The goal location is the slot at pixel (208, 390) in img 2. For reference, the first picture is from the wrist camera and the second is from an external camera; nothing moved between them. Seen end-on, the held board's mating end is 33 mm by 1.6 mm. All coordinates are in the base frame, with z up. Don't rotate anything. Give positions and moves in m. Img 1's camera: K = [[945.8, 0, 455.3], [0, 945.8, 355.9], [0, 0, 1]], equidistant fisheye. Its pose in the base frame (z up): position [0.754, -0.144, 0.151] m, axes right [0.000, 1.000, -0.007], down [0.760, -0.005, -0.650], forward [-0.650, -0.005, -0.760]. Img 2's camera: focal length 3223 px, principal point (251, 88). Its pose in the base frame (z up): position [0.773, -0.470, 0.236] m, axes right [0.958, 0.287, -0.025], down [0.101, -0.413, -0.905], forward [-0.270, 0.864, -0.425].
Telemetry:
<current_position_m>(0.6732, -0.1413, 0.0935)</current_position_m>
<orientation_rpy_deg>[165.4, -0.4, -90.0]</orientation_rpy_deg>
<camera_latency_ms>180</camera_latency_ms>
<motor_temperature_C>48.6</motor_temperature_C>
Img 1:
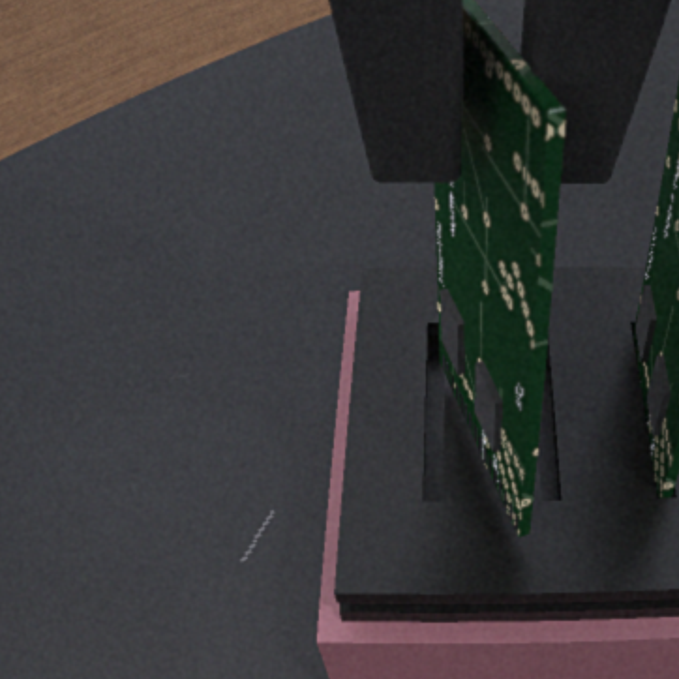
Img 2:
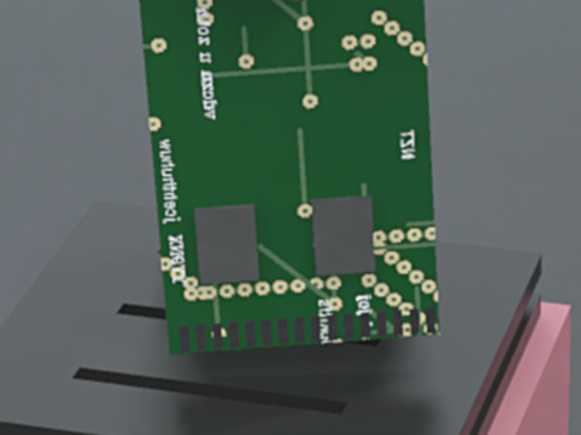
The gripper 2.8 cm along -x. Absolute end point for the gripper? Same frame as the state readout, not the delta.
(0.6452, -0.1413, 0.0935)
